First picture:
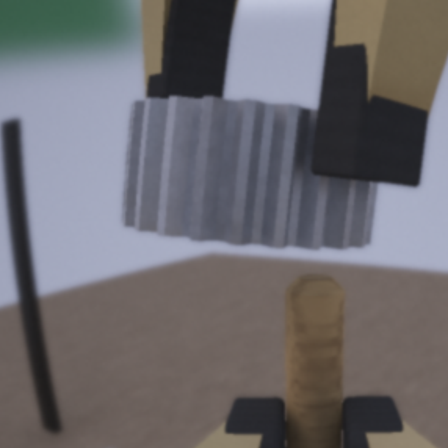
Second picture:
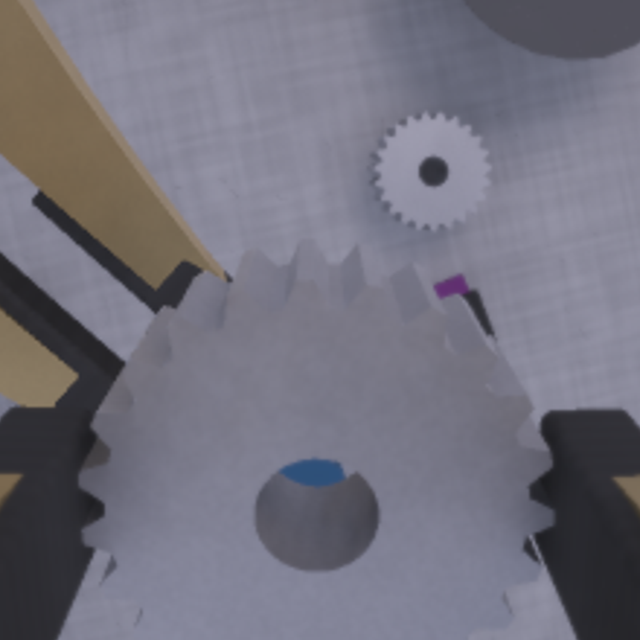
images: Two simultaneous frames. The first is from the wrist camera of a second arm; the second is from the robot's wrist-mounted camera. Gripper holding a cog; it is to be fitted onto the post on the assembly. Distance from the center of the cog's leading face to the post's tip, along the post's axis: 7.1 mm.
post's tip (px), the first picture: [315, 277]
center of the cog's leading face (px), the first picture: [246, 229]
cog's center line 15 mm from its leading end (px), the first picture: [255, 138]
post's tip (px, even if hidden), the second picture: [212, 468]
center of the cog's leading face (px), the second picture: [317, 438]
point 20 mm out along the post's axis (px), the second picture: [205, 535]
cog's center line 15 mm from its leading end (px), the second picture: [316, 497]
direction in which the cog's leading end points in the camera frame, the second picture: [-0.03, -0.22, 0.98]
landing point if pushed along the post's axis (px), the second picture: [312, 420]
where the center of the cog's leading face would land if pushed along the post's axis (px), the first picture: [246, 272]
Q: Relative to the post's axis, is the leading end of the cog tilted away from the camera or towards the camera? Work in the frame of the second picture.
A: towards
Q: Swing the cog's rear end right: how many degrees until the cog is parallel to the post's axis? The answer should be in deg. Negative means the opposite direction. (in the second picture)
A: +4
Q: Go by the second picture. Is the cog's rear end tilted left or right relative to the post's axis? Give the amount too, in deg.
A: left, 4 deg
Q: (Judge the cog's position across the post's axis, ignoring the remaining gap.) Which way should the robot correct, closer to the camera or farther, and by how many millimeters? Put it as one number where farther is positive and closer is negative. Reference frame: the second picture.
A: +5.0 mm
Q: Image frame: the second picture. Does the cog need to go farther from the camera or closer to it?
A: Farther from the camera, by 5.0 mm.
